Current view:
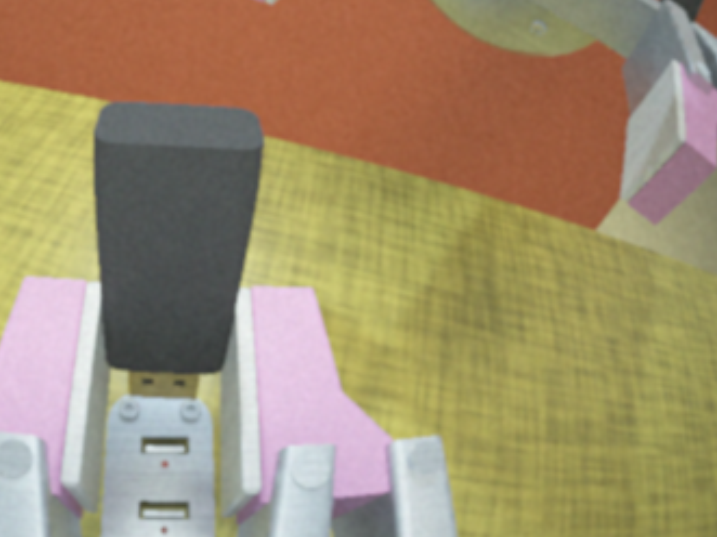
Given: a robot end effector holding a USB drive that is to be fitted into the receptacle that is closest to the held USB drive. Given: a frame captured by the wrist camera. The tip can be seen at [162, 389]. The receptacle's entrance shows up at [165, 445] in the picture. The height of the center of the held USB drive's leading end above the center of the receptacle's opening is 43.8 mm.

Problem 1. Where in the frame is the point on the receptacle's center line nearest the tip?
[168, 379]

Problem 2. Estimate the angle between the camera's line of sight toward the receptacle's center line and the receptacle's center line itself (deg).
16 degrees

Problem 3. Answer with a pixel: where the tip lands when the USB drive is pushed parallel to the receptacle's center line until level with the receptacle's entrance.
[161, 451]

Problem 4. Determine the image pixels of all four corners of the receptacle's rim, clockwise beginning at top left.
[141, 435], [189, 436], [189, 454], [140, 453]

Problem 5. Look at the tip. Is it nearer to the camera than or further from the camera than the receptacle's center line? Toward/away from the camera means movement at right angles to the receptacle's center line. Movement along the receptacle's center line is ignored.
nearer

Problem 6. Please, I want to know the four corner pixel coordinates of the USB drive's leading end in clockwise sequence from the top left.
[130, 376], [196, 379], [196, 400], [128, 397]

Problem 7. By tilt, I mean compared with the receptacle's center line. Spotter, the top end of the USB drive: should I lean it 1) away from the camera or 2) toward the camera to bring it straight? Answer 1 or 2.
2

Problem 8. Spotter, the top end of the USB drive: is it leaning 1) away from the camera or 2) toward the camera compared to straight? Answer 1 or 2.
1

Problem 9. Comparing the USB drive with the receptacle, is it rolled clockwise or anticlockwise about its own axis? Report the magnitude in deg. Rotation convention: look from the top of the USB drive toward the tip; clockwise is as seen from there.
clockwise, 1 degree
